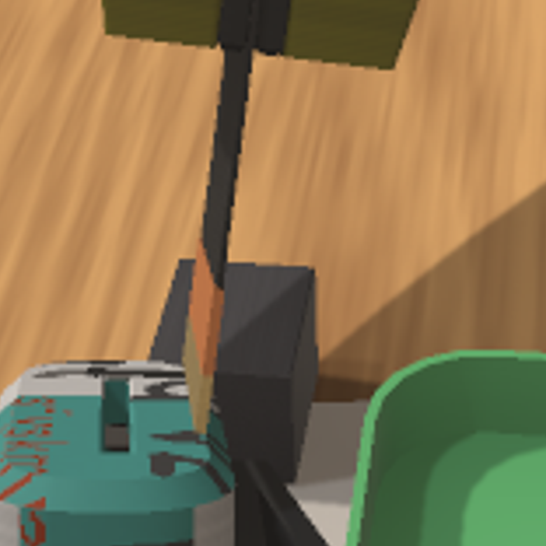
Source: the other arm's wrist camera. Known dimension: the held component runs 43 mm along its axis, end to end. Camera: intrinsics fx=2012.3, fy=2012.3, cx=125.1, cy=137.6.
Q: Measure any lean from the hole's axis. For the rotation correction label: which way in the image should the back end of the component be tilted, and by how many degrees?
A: Left, 7°
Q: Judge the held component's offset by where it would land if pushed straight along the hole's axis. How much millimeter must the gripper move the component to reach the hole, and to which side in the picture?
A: 5.6 mm to the left
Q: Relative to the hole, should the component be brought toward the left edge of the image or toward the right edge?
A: It should be brought toward the left edge.
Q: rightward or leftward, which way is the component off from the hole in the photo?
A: rightward
